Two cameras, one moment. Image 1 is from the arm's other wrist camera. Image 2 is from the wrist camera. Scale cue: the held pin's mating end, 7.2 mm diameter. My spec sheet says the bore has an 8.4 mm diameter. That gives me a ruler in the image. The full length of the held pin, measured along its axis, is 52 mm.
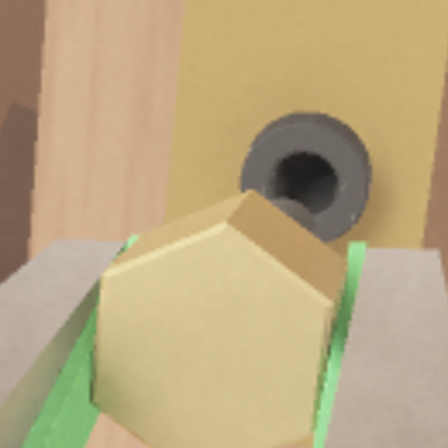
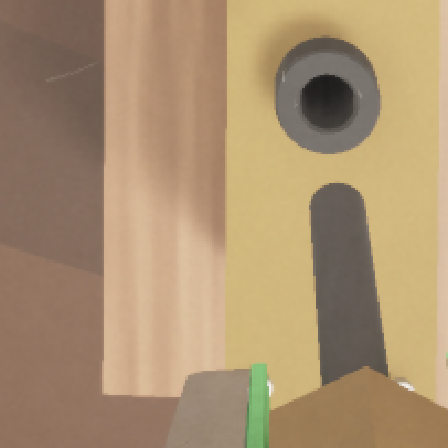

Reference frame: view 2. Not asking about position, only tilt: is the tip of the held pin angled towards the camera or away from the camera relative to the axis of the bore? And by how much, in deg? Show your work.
If it were straight, the held pin would be seen about 29° from end-on
It's seen about 37° from end-on
Its tail end leans 37 - 29 = 8° away from the camera, so its tip points towards the camera
Answer: towards, 8°
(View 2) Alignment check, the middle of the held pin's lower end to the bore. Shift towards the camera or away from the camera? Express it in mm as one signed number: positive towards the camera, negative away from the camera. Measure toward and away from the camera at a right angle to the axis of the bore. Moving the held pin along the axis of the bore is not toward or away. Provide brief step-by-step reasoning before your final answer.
View 2: tip at [337, 207], bore at [327, 103]
View 1: tip at [283, 231], bore at [304, 185]
Let g be the gap along the axis, d the offset away from view 2's camera, and s the offset to the right in view 2
s ≈ 0.0 mm
In view 2 it looks 12.5 mm out along the axis: 0.41 g + 0.91 d = 12.5
In view 1 it looks 5.4 mm out along the axis: 0.32 g - 0.91 d + 0.25 s = 5.4
Solving: g = 24.5 mm, d = 2.7 mm
Answer: 2.7
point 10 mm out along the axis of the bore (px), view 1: [296, 211]
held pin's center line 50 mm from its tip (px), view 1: [213, 347]
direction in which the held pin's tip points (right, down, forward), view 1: [0.03, -0.10, 0.99]
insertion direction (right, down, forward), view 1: [0.02, -0.26, 0.97]
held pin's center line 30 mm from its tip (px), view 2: [358, 409]
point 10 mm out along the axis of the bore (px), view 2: [330, 134]
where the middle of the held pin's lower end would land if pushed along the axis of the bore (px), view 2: [329, 120]
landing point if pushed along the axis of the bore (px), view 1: [304, 164]
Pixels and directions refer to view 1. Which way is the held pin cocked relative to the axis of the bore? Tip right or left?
right
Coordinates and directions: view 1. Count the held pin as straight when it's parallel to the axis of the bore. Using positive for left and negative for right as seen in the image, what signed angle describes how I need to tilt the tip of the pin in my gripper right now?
3°
